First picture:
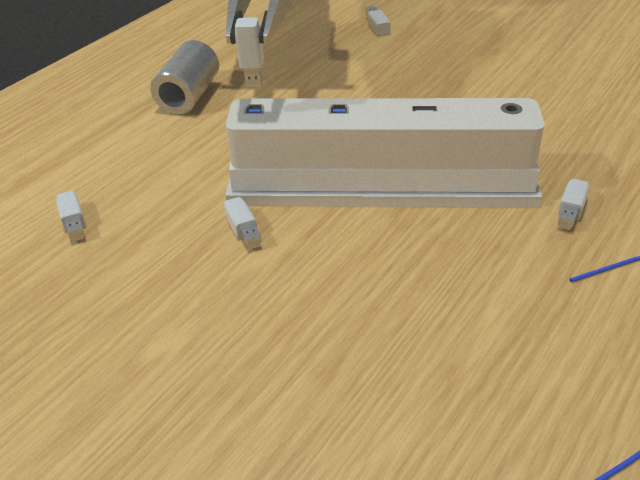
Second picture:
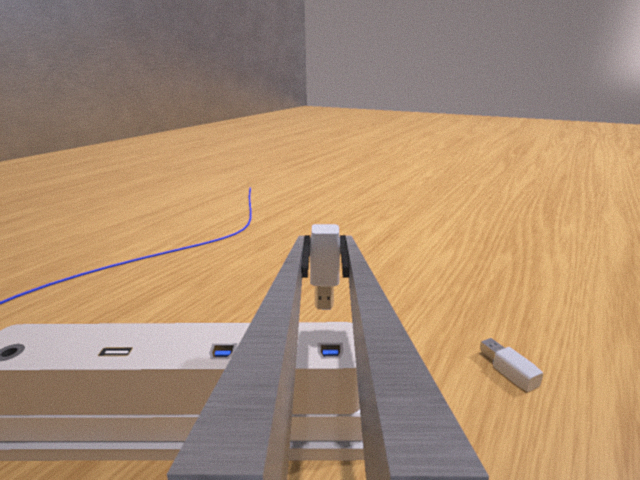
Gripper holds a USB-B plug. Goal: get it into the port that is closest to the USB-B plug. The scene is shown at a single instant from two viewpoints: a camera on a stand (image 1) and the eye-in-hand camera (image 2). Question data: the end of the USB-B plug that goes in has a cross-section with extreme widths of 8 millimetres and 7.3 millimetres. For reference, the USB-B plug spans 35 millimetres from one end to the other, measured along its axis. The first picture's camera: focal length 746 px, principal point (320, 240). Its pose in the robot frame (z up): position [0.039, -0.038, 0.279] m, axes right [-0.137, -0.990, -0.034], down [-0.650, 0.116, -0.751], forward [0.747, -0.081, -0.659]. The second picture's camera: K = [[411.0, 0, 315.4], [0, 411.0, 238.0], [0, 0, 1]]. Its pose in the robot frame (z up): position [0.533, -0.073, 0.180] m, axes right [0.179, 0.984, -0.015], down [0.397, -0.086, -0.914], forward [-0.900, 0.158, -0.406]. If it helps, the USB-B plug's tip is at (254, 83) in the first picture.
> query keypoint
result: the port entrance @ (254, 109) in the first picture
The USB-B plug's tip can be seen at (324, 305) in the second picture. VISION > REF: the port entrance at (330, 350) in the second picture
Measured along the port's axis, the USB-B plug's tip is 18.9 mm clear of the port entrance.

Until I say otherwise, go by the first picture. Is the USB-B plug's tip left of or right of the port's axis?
Right
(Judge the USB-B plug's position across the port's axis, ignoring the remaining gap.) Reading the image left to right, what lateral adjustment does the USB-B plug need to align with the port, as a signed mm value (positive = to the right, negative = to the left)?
-1.5 mm
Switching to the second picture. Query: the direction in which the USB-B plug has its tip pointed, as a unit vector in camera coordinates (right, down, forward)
[-0.01, 0.92, 0.38]
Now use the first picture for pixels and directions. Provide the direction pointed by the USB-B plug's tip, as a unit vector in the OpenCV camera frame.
[0.06, 0.73, 0.68]
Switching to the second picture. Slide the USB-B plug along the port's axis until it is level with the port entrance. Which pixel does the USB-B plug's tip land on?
(324, 341)
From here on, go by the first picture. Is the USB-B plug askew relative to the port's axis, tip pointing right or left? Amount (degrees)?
1.5 degrees right
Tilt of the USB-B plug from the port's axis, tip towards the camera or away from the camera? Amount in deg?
1.3 degrees away
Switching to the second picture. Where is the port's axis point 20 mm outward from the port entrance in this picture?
(330, 311)
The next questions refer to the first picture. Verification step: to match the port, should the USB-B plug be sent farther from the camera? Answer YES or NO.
YES
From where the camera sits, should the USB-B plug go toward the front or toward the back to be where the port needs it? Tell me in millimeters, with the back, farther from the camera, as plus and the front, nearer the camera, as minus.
+6.2 mm
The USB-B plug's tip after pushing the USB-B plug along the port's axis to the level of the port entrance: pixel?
(257, 114)
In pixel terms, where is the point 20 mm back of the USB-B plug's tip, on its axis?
(250, 49)
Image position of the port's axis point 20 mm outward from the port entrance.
(251, 76)
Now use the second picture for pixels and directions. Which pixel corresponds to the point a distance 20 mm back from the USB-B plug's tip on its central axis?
(324, 262)
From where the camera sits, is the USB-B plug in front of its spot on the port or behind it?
behind
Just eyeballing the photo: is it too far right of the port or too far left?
It's too far left.
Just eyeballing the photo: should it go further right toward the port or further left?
It should go further right.
